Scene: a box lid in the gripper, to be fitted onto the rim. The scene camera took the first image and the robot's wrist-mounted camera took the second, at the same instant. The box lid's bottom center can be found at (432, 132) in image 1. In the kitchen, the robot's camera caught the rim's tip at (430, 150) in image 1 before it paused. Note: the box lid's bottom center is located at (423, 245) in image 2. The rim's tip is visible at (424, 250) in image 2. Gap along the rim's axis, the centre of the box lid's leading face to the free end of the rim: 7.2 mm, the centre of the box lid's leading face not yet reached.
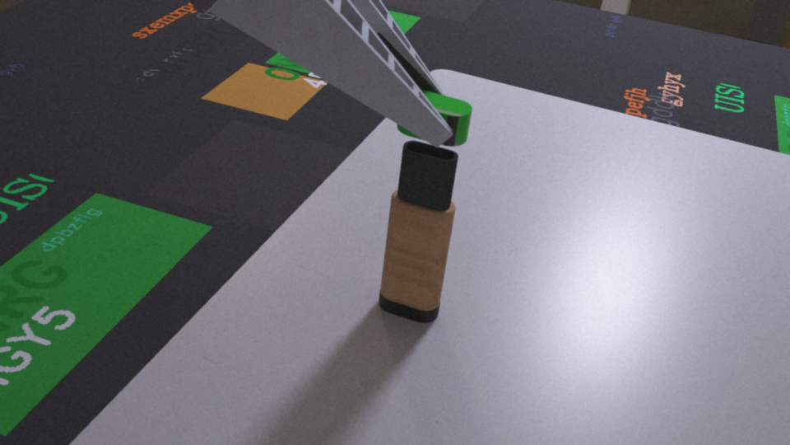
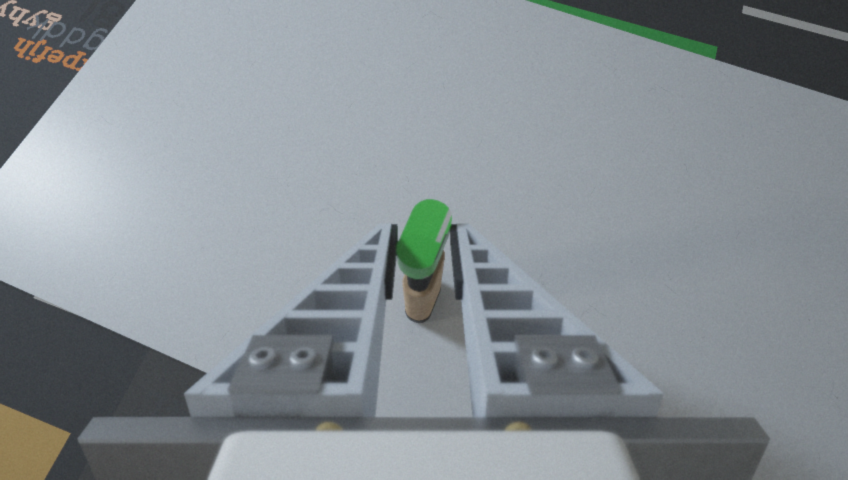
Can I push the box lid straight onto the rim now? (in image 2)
Yes. It's lined up and straight, so slide it straight on.
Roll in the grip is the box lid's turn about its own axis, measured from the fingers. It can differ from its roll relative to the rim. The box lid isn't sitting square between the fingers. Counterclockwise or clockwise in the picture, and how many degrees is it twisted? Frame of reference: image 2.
Clockwise, 22°
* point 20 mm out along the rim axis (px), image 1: (437, 101)
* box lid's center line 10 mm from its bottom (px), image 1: (435, 108)
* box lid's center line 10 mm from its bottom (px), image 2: (424, 235)
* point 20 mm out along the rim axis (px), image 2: (424, 231)
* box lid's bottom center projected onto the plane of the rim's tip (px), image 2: (423, 251)
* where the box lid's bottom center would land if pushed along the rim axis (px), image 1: (429, 150)
